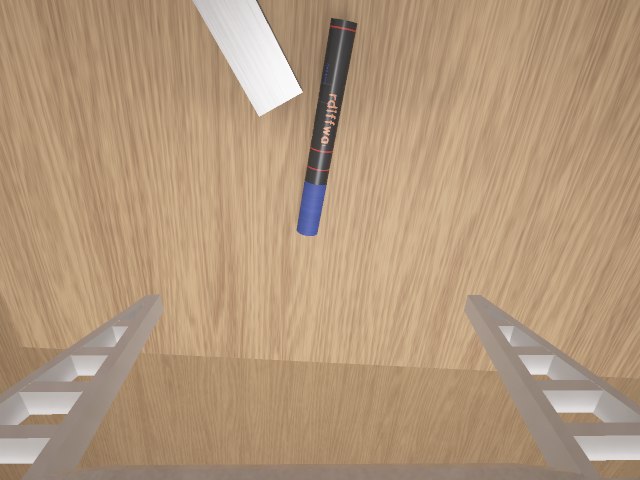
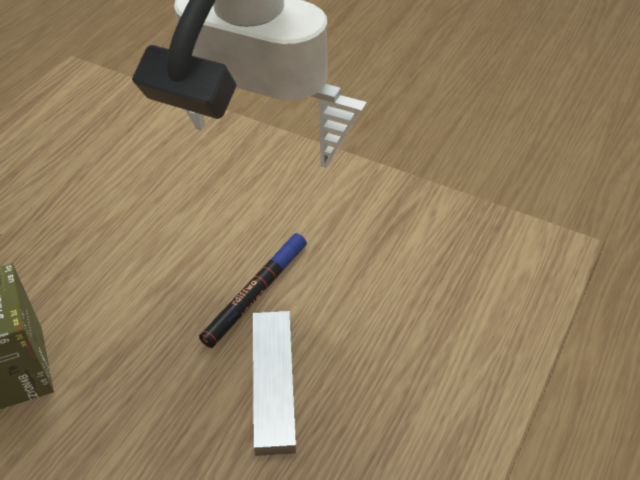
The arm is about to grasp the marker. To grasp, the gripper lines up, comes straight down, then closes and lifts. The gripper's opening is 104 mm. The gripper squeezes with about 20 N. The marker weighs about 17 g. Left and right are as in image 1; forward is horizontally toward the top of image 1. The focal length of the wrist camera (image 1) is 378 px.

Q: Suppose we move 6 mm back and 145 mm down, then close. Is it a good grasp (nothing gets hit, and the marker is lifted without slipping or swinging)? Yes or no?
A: No

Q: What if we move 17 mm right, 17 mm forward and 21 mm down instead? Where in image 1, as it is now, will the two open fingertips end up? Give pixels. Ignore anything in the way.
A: (218, 229) and (498, 230)

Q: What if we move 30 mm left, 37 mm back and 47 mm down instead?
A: (148, 307) and (359, 307)

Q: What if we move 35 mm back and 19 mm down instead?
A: (193, 342) and (435, 341)

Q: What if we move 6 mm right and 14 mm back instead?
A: (185, 334) and (474, 333)
